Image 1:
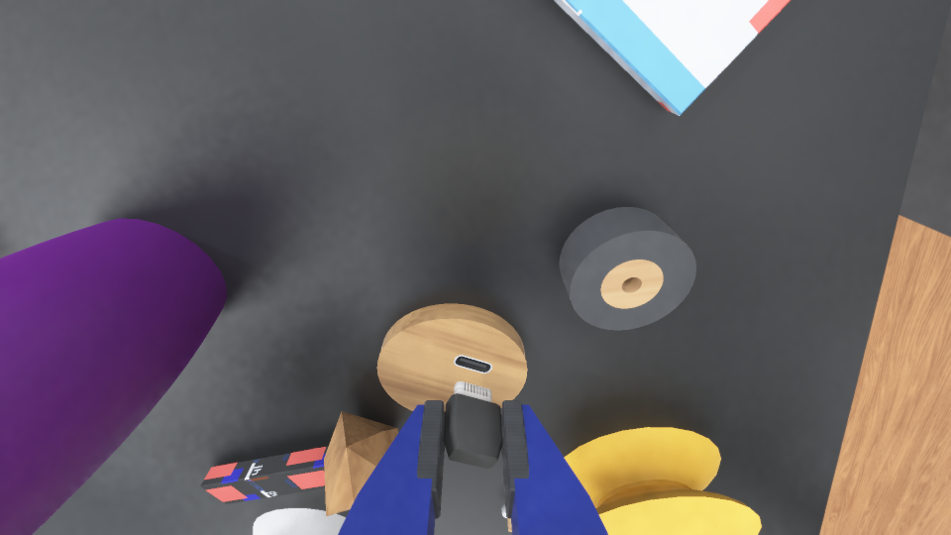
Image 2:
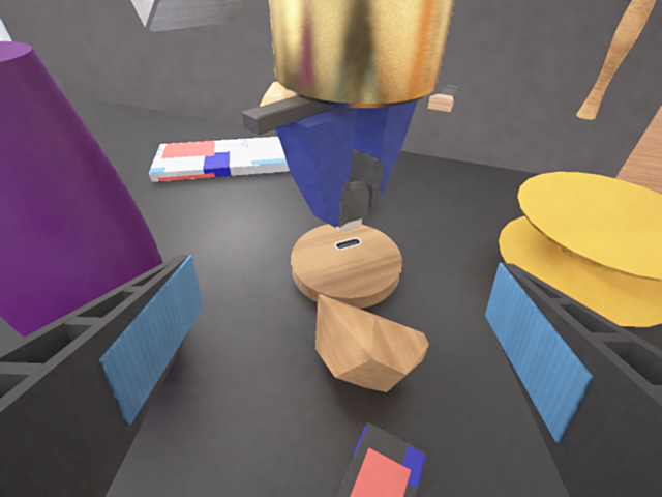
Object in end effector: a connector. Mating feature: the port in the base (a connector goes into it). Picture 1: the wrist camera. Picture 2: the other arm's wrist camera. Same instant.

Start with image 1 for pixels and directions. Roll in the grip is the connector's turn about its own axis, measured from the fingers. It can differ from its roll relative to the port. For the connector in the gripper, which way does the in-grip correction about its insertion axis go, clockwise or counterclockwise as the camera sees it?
counterclockwise
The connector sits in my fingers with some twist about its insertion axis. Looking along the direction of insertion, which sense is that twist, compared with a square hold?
Clockwise
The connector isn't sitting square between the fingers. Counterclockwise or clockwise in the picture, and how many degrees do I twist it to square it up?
Counterclockwise, 23°
